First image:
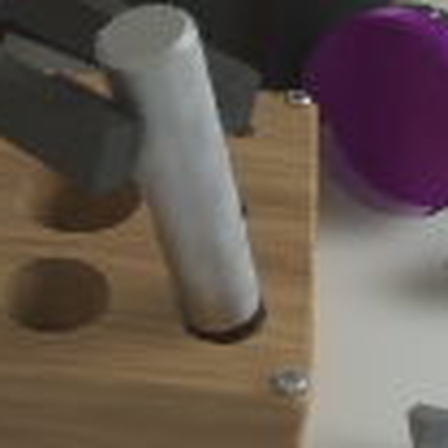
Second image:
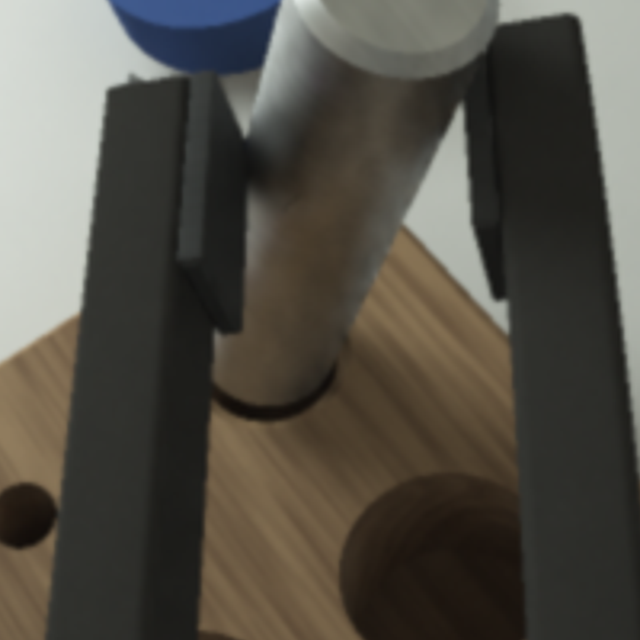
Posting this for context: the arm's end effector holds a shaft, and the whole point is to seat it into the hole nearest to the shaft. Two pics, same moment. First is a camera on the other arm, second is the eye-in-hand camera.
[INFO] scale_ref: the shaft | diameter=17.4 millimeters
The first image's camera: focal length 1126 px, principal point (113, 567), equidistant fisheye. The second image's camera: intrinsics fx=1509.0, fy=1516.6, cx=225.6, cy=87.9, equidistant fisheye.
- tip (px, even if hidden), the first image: (220, 303)
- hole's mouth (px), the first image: (219, 310)
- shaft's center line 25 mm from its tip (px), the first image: (200, 228)
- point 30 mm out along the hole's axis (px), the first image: (231, 203)
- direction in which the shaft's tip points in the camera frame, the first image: [0.24, 0.41, 0.88]
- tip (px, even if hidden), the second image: (264, 343)
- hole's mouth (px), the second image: (267, 352)
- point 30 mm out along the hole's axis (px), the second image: (229, 224)
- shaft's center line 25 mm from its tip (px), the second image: (297, 256)
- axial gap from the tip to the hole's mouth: 2.3 mm
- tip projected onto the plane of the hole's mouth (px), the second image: (266, 352)
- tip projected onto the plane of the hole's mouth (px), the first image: (219, 310)

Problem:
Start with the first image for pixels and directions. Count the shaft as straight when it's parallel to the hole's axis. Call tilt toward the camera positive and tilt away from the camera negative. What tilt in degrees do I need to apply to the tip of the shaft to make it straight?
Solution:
+11°

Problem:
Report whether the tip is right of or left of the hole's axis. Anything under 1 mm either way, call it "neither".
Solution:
neither

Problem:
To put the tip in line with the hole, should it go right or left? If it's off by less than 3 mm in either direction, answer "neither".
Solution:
neither

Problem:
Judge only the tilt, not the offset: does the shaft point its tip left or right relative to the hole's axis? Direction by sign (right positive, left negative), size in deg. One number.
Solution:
14

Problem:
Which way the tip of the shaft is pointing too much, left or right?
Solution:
It points too much to the right.
